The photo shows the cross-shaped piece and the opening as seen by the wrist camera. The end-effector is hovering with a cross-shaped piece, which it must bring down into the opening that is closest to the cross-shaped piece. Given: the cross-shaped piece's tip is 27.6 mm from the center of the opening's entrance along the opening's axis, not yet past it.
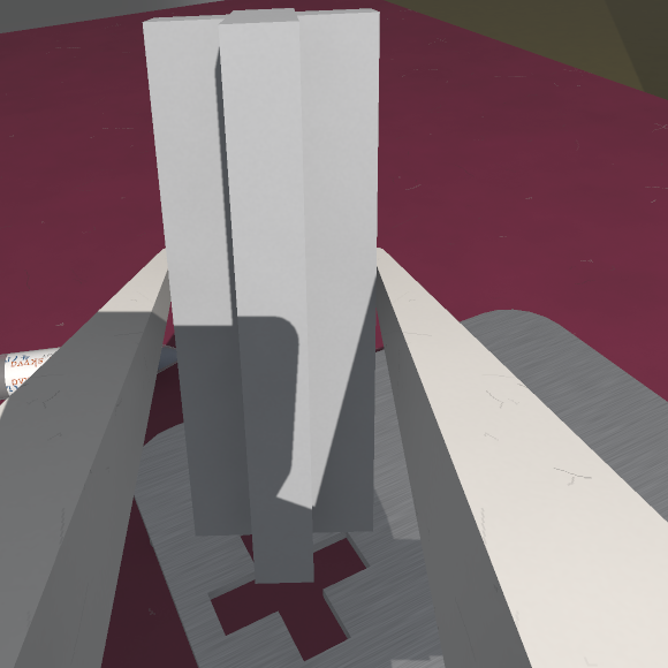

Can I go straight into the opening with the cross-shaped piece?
Not yet. Tilt the cross-shaped piece's back end 10 degrees towards the camera, pivoting on its bottom. Turn it 25 degrees counterclockwise, as seen from its back end. Move the cross-shaped piece 2 mm away from the camera. Then guide it straight in.

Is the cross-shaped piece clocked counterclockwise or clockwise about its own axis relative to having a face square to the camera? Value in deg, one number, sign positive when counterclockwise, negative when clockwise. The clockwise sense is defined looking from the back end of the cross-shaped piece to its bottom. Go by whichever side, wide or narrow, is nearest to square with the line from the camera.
-1
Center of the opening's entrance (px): (289, 579)
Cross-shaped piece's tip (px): (283, 514)
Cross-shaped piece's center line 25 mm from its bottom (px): (279, 425)
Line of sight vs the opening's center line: 34 degrees
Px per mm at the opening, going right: 3.9
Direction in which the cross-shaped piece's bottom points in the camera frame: [0.04, 0.93, 0.37]
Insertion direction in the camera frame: [0.06, 0.85, 0.52]
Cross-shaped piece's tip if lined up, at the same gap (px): (284, 507)
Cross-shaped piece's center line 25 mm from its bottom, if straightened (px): (277, 438)
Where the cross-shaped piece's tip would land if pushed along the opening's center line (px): (289, 586)
